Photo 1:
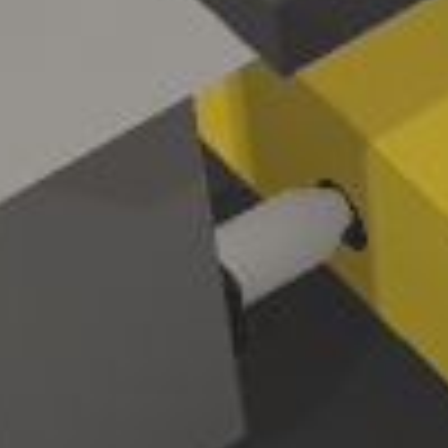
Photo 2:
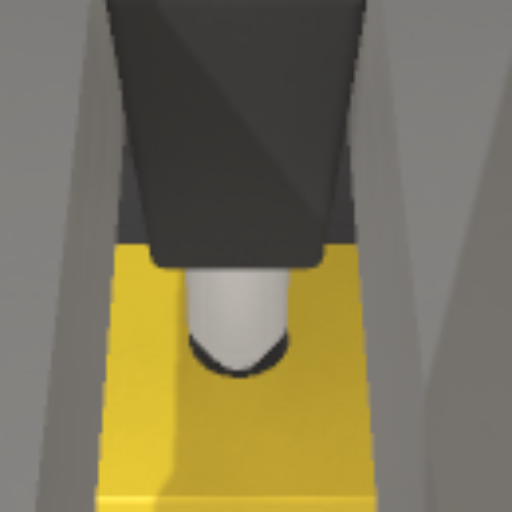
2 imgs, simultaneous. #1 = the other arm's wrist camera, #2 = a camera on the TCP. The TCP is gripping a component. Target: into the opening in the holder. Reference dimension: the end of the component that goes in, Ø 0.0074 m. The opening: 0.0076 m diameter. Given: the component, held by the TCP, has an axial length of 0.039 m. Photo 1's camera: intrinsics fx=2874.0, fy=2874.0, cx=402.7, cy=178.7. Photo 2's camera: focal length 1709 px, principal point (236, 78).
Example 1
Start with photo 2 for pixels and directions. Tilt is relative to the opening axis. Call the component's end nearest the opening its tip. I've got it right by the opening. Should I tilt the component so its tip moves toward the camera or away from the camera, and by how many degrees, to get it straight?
Tip toward the camera, 2°
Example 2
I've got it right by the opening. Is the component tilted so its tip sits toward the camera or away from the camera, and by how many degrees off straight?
Tip away from the camera, 2°
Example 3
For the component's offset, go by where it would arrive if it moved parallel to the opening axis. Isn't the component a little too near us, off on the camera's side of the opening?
Yes
